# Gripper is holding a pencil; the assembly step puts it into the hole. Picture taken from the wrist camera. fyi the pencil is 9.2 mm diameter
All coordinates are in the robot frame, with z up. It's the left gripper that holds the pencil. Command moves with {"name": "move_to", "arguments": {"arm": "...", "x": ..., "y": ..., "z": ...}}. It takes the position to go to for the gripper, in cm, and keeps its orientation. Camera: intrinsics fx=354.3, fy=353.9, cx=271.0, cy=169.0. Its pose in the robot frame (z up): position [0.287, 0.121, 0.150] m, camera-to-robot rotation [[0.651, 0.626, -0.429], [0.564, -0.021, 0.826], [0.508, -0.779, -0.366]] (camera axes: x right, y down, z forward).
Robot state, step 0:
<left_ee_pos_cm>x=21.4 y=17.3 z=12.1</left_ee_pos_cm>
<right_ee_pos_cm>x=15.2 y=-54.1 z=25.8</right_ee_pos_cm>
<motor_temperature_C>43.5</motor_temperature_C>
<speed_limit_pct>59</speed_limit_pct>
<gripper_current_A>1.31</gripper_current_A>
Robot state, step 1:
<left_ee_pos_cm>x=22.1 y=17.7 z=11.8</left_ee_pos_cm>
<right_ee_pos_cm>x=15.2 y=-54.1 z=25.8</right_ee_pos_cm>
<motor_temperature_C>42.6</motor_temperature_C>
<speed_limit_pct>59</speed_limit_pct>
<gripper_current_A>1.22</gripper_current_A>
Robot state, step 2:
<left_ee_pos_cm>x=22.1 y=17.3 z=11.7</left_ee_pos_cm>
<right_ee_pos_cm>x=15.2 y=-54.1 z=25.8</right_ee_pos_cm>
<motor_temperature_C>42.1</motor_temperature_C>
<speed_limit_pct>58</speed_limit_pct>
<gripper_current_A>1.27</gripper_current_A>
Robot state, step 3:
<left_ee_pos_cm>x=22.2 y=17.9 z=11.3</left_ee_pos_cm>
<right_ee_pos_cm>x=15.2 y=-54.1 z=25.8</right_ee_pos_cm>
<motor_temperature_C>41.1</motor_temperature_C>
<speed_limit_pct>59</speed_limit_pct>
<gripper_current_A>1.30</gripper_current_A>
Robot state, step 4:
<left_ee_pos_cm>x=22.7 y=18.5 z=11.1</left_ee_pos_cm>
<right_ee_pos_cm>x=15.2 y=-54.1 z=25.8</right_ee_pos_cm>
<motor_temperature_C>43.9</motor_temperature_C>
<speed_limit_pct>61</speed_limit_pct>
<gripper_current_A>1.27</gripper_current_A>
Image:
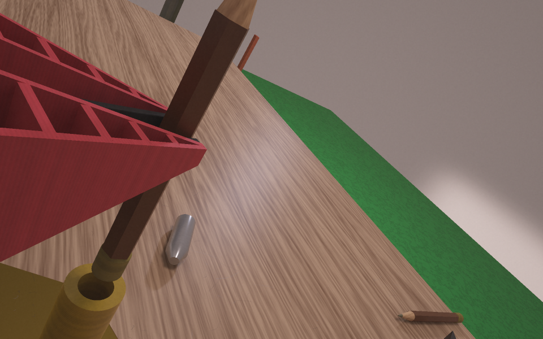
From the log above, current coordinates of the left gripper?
x=22.7 y=18.5 z=11.1

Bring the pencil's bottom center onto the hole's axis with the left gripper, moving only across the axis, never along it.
{"name": "move_to", "arguments": {"arm": "left", "x": 22.7, "y": 18.4, "z": 11.1}}

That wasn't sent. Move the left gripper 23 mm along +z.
{"name": "move_to", "arguments": {"arm": "left", "x": 22.7, "y": 18.5, "z": 13.4}}
